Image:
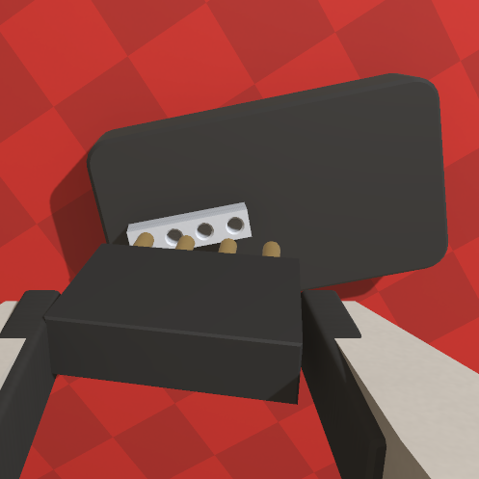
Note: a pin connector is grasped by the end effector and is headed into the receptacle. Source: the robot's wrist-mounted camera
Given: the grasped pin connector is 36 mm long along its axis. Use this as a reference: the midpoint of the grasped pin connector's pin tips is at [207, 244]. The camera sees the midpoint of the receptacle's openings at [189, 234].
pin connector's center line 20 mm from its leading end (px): [189, 297]
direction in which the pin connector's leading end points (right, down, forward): [0.19, -0.33, 0.93]
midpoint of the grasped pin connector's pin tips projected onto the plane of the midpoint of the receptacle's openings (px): [200, 192]
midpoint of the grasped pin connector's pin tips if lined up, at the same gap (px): [192, 298]
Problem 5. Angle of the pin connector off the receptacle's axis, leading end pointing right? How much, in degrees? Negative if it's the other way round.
+11
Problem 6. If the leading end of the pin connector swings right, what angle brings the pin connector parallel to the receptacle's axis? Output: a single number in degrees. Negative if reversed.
-11
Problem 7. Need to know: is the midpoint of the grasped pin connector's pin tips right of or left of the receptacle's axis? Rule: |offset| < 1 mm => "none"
right
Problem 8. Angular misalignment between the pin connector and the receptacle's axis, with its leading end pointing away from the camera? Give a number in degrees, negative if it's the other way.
-2
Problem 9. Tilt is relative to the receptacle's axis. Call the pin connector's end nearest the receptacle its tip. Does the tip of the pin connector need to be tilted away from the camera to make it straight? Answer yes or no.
yes
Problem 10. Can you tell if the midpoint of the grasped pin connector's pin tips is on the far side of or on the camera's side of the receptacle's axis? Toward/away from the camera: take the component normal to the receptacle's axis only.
camera's side
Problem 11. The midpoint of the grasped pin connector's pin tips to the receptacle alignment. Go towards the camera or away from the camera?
away
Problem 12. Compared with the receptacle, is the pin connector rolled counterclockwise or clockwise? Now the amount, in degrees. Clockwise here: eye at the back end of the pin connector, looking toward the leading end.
11° clockwise
